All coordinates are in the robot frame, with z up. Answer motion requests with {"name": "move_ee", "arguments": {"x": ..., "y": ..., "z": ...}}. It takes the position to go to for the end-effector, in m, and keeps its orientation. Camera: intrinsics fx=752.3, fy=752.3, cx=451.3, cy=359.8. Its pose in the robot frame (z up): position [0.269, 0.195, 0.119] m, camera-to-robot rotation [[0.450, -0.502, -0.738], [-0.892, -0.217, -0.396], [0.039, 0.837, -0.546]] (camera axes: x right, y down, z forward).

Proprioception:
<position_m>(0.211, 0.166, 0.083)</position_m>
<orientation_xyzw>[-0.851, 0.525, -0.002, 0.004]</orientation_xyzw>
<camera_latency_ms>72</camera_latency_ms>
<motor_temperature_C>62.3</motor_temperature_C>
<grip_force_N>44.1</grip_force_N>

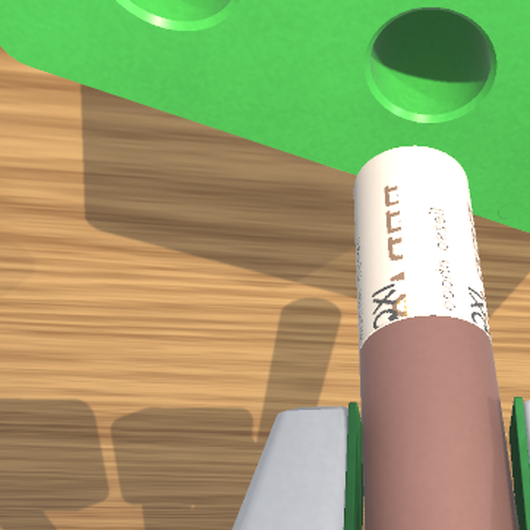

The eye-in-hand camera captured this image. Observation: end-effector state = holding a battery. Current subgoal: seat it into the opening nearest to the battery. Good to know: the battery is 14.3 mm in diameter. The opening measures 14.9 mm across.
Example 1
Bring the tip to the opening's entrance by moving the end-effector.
{"name": "move_ee", "arguments": {"x": 0.221, "y": 0.168, "z": 0.072}}
